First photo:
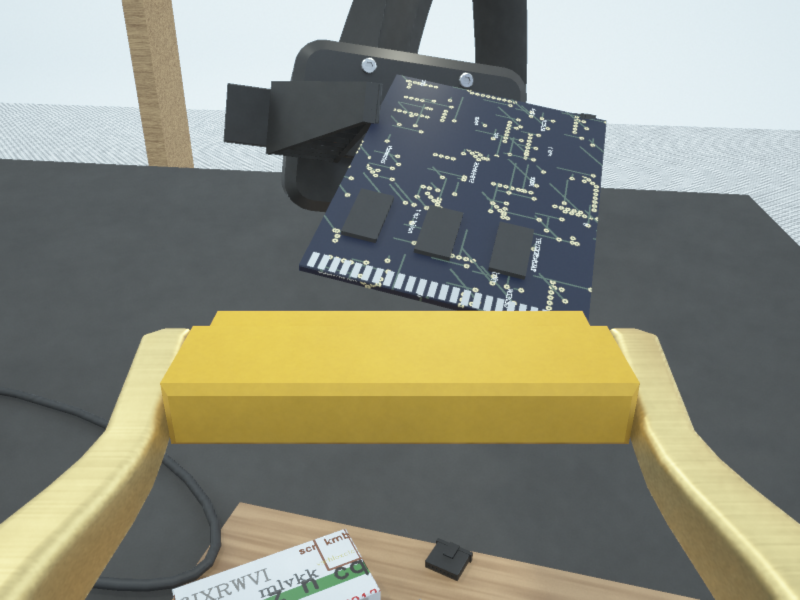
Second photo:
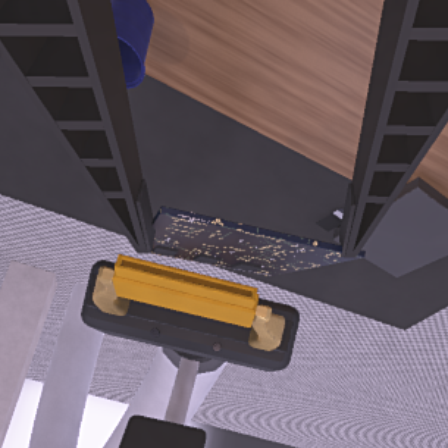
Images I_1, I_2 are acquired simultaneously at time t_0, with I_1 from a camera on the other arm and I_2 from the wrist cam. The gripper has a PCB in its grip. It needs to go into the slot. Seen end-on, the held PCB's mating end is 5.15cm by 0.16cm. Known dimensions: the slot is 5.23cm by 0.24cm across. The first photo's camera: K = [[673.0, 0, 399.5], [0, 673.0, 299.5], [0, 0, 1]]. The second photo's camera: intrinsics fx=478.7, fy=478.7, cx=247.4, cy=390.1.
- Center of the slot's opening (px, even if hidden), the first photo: x=400, y=327
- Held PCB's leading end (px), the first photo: x=438, y=303
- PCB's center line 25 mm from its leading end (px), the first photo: x=465, y=213
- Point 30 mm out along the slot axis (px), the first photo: x=400, y=255
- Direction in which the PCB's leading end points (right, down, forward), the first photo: [-0.25, 0.71, -0.66]
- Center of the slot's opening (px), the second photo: x=187, y=277
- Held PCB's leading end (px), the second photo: x=207, y=262
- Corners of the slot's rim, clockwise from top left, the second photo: x=122, y=258, x=252, y=290, x=251, y=296, x=120, y=263
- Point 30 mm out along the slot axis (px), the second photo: x=188, y=234
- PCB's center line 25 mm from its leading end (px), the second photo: x=223, y=254
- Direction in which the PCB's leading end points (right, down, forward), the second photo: [-0.30, -0.16, 0.94]
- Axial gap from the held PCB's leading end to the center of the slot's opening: 12.0 mm
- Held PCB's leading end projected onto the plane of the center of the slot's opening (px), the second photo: x=205, y=277
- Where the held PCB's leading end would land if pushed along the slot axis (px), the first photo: x=442, y=337
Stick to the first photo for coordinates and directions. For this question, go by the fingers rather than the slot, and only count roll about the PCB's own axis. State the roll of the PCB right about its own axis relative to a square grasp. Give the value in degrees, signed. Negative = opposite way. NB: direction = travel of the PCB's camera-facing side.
-7
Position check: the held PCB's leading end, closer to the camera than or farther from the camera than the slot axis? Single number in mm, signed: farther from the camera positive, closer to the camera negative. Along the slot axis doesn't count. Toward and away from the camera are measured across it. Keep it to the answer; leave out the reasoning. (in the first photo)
2.2
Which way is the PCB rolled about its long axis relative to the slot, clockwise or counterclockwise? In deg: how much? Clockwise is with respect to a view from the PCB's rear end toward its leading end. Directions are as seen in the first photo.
8° counterclockwise
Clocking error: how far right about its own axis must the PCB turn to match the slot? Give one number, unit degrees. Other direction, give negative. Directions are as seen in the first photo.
-8
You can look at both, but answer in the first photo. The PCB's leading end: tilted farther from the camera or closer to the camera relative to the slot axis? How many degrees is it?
20° farther
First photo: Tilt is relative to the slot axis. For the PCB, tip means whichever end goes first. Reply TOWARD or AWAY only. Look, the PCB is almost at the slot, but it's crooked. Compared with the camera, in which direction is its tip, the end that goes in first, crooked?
AWAY
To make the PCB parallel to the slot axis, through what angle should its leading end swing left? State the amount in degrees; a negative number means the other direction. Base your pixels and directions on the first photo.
-16
